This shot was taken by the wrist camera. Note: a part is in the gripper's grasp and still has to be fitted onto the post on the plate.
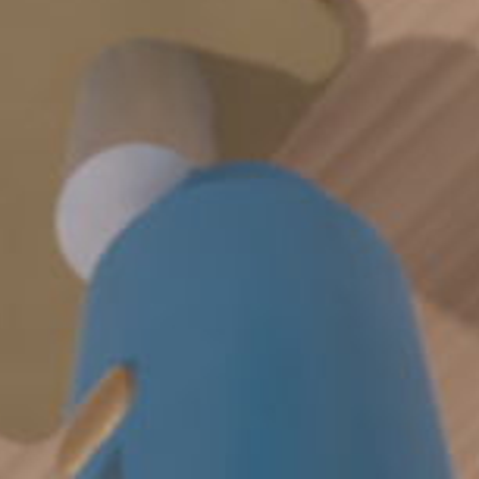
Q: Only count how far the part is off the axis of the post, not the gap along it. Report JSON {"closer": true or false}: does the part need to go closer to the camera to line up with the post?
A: {"closer": true}

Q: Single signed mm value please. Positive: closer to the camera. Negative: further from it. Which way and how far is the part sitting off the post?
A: -3.7

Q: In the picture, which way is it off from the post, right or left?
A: right

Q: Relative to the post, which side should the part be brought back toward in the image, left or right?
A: Left

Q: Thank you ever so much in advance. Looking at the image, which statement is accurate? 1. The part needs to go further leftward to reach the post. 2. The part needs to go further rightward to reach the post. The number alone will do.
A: 1

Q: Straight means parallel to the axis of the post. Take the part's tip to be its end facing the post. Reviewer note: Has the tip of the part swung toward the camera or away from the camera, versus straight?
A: The tip has swung 7° toward the camera.

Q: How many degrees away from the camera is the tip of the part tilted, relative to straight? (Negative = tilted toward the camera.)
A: -7°

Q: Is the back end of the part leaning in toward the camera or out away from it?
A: away
